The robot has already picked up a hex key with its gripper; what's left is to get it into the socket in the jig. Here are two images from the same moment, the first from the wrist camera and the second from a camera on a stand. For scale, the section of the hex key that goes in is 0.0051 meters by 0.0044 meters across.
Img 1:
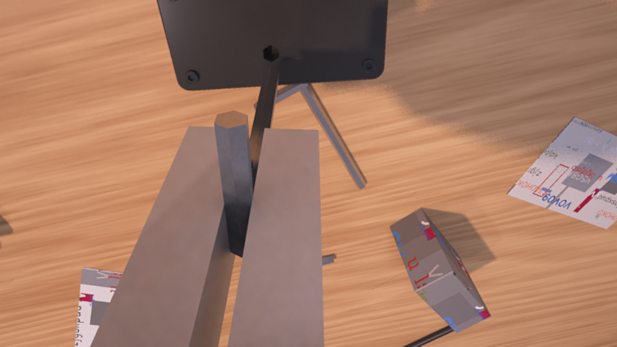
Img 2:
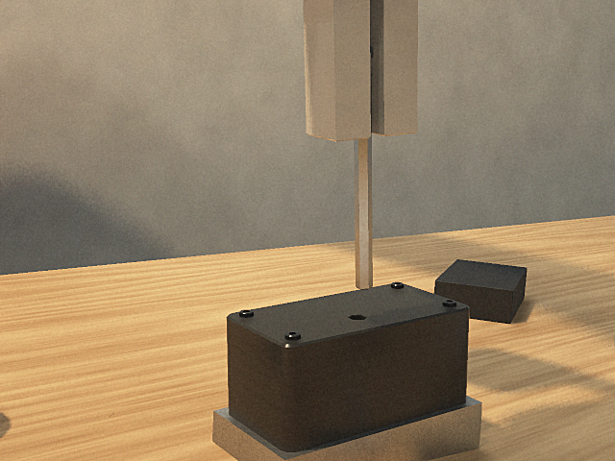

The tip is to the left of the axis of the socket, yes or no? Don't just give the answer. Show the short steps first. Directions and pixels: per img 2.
Tip at (364, 287), socket at (357, 317)
Gap along the axis ≈ 9.8 mm
Pushed straight in, it lands at (363, 319)
Its miss has a component of 6.2 px to the right
Scale that way ≈ 3.35 px/mm
Offset = 6.2 / 3.35 = 1.9 mm
Answer: no
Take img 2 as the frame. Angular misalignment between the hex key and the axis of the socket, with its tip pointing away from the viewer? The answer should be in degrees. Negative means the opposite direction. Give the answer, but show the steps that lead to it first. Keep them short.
Tip at (364, 287)
30 mm back along its center line: (363, 188)
If it were straight, that would be at (365, 187)
The difference has a component of 0.7 px toward the viewer
At about 0.54 px/mm, that's 0.7 / 0.54 = 1.3 mm
Its tail end leans asin(1.3 / 30) = 2° that way, so its tip points away from the viewer
Answer: 2
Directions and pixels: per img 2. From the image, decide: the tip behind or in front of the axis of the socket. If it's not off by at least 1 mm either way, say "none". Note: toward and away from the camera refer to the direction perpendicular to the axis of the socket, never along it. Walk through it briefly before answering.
Img 2: tip at (364, 287), socket at (357, 317)
Img 1: tip at (271, 74), socket at (271, 54)
Let g be the gap along the axis, d the offset away from img 2's camera, and s the offset to the right in img 2
s ≈ 1.8 mm
In img 2 it looks 8.8 mm out along the axis: 0.96 g + 0.29 d = 8.8
In img 1 it looks 5.8 mm out along the axis: 0.35 g - 0.85 d + 0.4 s = 5.8
Solving: g = 9.8 mm, d = -2.0 mm
Answer: in front
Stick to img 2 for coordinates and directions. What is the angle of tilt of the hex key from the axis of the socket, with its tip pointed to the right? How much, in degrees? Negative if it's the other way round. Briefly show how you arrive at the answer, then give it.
Tip at (364, 287)
30 mm back along its center line: (363, 188)
If it were straight, that would be at (365, 187)
The difference has a component of 2.0 px to the left
At about 3.48 px/mm, that's 2.0 / 3.48 = 0.6 mm
Its tail end leans asin(0.6 / 30) = 1° that way, so its tip points to the right
Answer: 1
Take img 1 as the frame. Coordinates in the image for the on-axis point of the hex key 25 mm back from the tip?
(264, 114)
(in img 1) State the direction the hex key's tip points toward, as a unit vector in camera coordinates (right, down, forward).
[0.01, -0.61, 0.79]
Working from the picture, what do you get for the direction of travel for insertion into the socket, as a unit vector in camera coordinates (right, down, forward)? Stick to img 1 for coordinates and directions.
[-0.03, -0.59, 0.81]
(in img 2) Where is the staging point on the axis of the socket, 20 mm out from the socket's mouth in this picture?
(358, 252)
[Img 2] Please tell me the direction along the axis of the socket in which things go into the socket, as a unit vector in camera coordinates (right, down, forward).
[0.00, 0.98, 0.20]
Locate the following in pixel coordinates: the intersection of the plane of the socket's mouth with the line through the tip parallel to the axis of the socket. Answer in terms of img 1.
(272, 62)
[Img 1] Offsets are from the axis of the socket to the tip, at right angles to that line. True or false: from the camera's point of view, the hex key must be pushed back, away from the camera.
False
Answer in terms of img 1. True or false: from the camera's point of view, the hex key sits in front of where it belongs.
False
